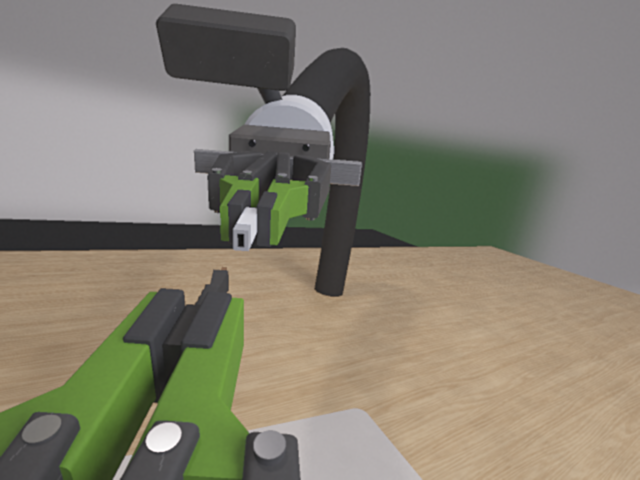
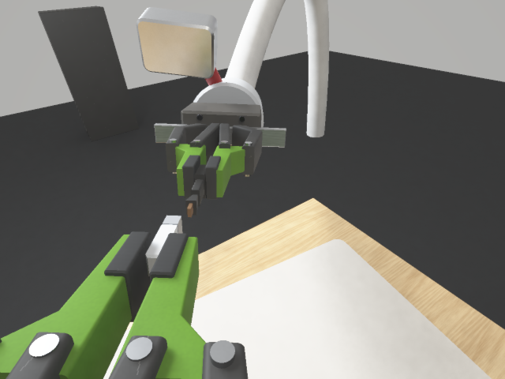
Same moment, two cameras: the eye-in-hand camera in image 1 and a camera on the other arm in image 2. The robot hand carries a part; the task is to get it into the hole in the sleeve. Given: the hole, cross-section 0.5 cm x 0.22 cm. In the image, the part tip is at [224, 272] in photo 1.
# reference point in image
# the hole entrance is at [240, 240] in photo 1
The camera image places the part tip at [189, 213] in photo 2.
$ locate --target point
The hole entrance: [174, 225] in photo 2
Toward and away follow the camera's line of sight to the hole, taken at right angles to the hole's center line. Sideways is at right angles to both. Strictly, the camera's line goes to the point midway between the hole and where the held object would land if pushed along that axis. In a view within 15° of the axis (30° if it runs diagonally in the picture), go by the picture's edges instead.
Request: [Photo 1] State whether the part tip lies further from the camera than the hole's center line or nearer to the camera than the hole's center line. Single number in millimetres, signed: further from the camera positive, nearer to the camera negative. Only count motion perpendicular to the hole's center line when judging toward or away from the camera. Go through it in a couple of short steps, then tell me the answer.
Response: Photo 1: tip at [224, 272], hole at [240, 240]
Photo 2: tip at [189, 213], hole at [174, 225]
Let g be the gap along the axis, d the offset away from photo 1's camera, and s the offset to the right in photo 1
s ≈ 0.0 mm
In photo 1 it looks 11.5 mm out along the axis: 0.46 g + 0.89 d = 11.5
In photo 2 it looks 7.0 mm out along the axis: 0.57 g - 0.54 d - 0.62 s = 7.0
Solving: g = 16.5 mm, d = 4.4 mm
Answer: 4.4
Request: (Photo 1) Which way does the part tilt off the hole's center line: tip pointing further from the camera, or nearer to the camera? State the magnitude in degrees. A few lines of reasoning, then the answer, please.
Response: If it were straight, the part would be seen about 33° from end-on
It's seen about 33° from end-on
Its tail end leans 33 - 33 = 0°
Answer: 0°
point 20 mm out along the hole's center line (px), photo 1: [227, 267]
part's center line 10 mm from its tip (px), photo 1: [216, 289]
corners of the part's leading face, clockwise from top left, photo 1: [222, 266], [227, 266], [227, 278], [222, 278]
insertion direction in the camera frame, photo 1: [0.02, -0.41, 0.91]
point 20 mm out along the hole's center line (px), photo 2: [186, 201]
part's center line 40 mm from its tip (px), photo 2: [203, 177]
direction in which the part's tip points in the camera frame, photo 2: [-0.01, 0.41, -0.91]
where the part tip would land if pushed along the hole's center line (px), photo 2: [180, 234]
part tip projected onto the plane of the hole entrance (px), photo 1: [236, 250]
